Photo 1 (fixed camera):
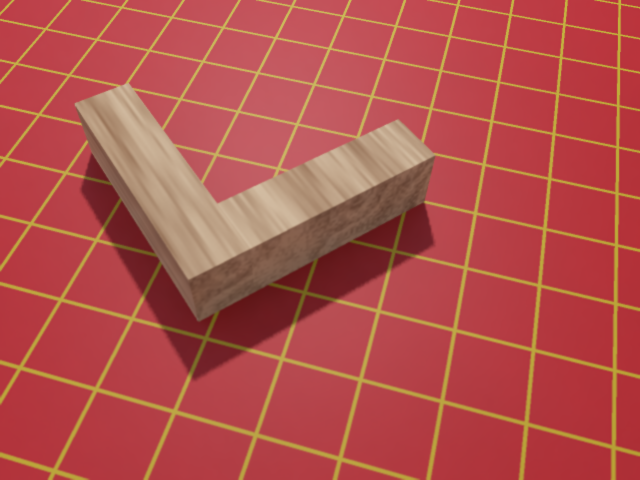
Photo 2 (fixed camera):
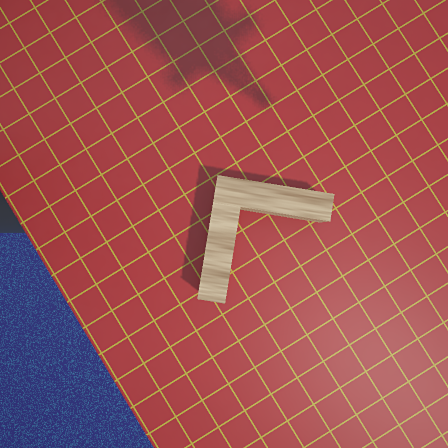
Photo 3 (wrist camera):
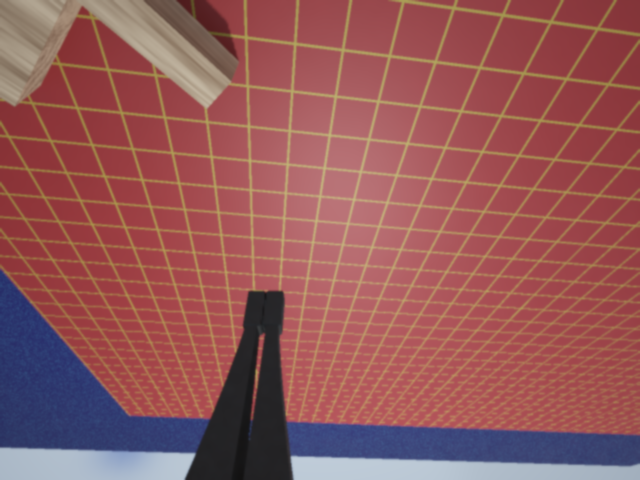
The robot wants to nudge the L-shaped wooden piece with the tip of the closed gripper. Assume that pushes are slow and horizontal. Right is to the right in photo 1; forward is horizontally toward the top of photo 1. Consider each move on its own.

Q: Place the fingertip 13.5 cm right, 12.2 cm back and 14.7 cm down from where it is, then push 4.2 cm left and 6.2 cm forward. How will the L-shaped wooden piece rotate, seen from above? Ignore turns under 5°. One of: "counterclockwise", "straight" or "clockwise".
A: straight

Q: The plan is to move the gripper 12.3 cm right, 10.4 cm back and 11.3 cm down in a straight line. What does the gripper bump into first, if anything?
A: Nothing

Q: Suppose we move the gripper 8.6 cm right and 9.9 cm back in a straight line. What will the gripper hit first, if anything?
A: Nothing
